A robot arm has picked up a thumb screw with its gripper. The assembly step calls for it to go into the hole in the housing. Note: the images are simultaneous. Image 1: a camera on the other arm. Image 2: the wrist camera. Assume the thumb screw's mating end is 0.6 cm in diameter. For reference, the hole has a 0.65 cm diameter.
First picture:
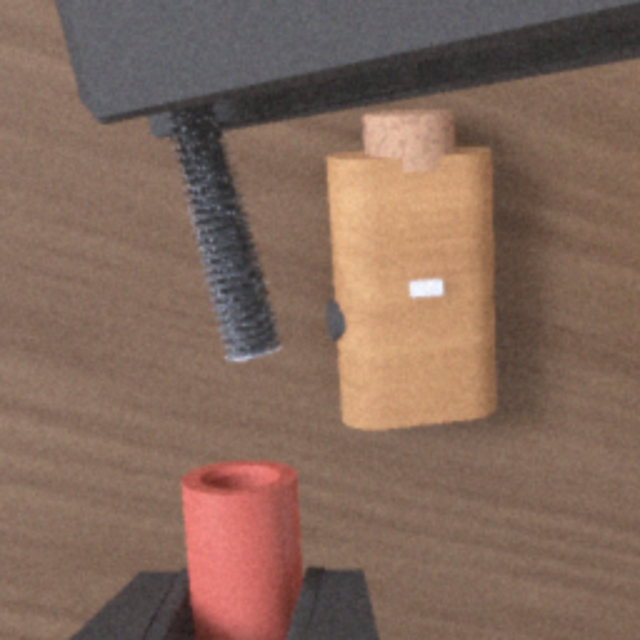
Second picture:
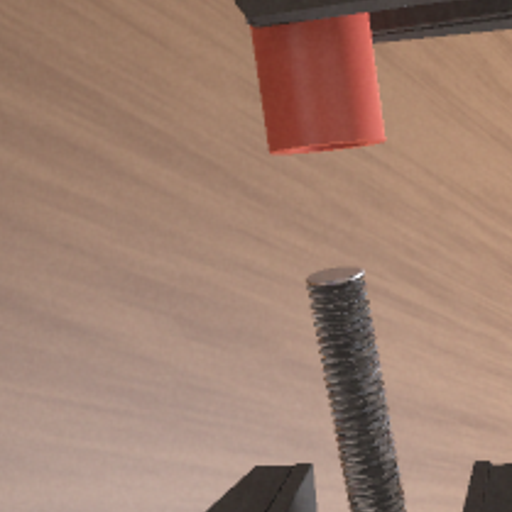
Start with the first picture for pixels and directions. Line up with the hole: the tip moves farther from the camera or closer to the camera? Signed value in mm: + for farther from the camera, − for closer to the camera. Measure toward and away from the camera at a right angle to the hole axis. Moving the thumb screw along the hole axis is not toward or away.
0
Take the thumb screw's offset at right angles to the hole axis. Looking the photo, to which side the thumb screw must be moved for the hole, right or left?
Left
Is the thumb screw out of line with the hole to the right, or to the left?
right
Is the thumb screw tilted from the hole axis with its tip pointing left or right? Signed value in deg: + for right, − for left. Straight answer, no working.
11
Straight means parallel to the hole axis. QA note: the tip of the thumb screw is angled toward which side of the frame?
Right
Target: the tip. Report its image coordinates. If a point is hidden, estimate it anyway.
(255, 353)
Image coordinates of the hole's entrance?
(239, 476)
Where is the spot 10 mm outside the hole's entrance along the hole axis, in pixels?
(233, 380)
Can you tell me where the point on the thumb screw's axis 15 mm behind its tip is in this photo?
(215, 202)
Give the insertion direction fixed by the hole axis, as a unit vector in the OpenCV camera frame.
[0.01, 0.96, 0.29]
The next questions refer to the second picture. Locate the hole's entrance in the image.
(327, 147)
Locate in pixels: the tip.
(334, 273)
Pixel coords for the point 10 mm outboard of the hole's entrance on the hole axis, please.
(342, 247)
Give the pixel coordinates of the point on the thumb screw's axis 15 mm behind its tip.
(360, 414)
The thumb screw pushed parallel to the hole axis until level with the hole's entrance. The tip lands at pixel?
(315, 147)
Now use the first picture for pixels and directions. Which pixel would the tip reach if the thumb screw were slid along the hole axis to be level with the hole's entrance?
(262, 474)
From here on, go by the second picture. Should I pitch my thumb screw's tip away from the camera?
Yes.
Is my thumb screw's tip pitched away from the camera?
No.
